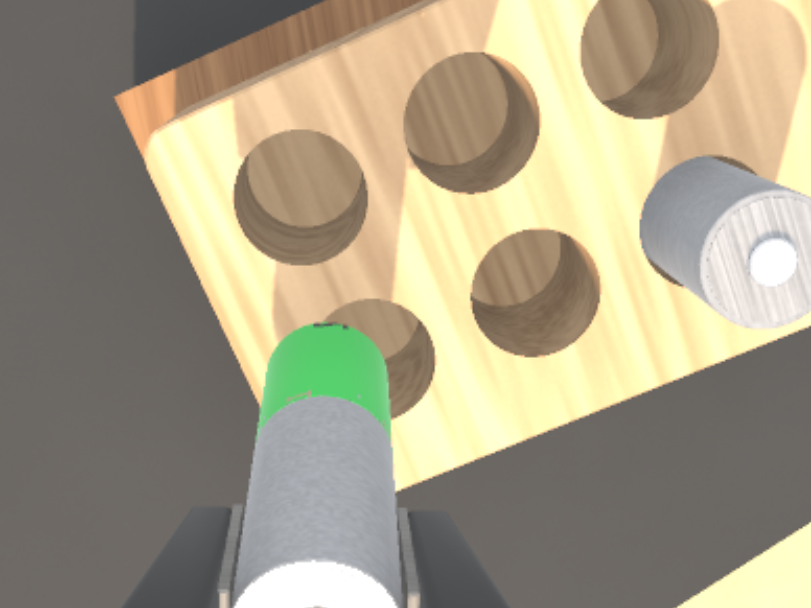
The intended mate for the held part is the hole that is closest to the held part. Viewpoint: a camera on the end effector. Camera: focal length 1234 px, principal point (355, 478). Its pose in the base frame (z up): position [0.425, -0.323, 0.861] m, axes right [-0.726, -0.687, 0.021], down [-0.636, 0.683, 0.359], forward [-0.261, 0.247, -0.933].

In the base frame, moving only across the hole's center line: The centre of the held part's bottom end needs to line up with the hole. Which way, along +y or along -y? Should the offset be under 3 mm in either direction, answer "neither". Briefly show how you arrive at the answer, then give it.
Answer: Move right ≈ 7.0 mm, along [-0.69, -0.73, 0.00]
Move to the far side ≈ 0.5 mm, along [-0.73, 0.69, 0.00]
y: 7.0 × -0.73 + 0.5 × 0.69 = -4.8 mm
Answer: -y
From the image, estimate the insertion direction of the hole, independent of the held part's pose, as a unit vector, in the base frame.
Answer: [0.00, 0.00, -1.00]
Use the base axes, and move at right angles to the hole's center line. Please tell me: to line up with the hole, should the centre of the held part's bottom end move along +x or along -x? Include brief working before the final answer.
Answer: Move right ≈ 7.0 mm, along [-0.69, -0.73, 0.00]
Move to the far side ≈ 0.5 mm, along [-0.73, 0.69, 0.00]
x: 7.0 × -0.69 + 0.5 × -0.73 = -5.2 mm
Answer: -x
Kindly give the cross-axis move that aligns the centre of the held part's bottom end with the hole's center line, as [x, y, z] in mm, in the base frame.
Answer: [-5.2, -4.7, 0.0]
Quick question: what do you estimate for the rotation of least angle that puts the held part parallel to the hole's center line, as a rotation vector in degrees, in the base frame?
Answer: [6, 5, 0]
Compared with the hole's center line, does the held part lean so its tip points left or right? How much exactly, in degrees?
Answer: 1° right
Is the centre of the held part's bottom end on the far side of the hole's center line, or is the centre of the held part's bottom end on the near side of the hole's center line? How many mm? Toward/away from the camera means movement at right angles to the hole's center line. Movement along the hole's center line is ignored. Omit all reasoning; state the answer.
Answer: 0.5 mm to the near side
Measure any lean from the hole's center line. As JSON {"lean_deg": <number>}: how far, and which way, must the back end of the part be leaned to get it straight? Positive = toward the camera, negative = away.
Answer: {"lean_deg": 8}
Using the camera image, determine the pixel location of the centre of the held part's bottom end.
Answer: (326, 378)
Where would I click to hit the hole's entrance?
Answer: (371, 361)
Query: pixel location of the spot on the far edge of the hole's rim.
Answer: (374, 422)
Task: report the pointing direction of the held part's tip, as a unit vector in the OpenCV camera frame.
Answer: [0.00, -0.48, 0.88]
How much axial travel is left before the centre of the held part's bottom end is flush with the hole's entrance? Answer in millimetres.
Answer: 9.4 mm
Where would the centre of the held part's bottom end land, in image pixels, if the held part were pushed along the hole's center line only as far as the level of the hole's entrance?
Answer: (326, 361)
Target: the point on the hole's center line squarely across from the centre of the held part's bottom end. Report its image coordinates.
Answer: (373, 378)
